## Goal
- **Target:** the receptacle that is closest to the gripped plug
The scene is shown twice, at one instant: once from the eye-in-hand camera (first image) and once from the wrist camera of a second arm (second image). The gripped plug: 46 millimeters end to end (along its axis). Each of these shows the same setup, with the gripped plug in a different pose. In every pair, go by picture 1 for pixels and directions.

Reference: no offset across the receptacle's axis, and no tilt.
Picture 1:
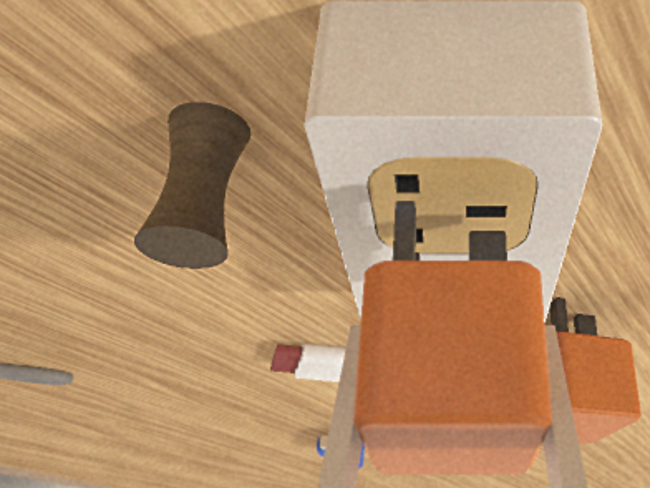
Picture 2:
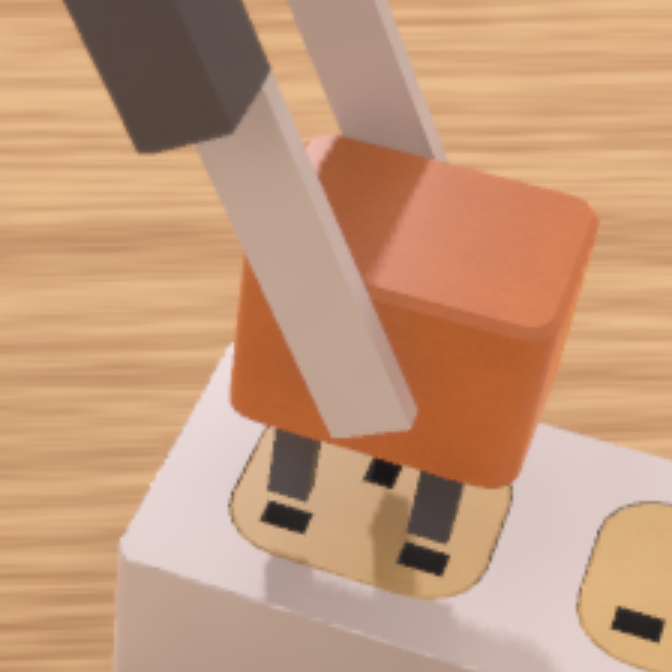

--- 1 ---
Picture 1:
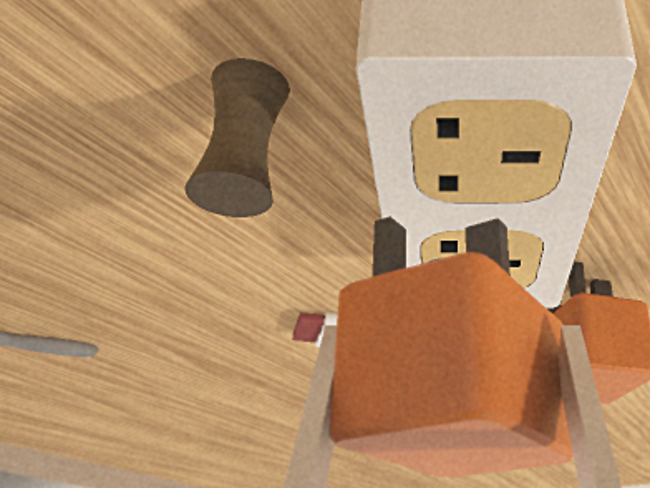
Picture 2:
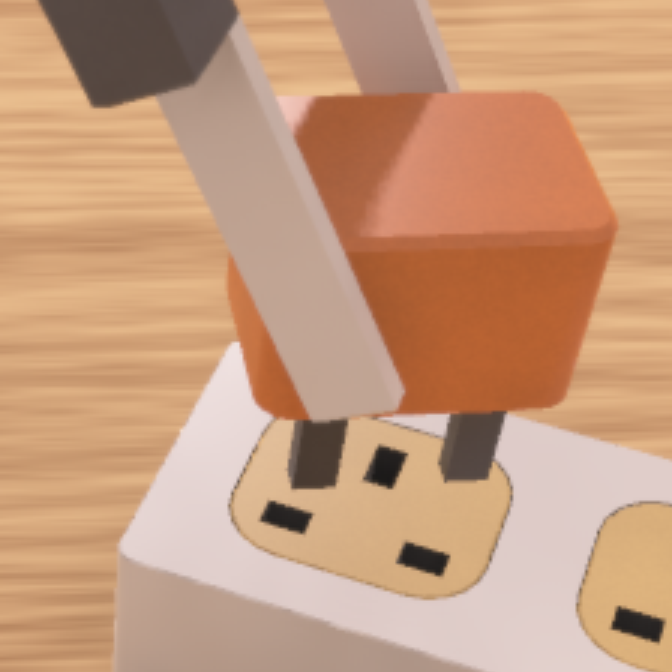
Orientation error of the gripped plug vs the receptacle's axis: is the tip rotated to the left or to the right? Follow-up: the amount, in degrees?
Left, 0.9 deg
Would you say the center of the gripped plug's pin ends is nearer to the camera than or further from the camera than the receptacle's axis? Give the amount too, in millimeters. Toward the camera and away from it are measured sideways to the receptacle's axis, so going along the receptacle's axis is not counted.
Nearer, 0.8 mm
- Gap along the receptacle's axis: 20.8 mm
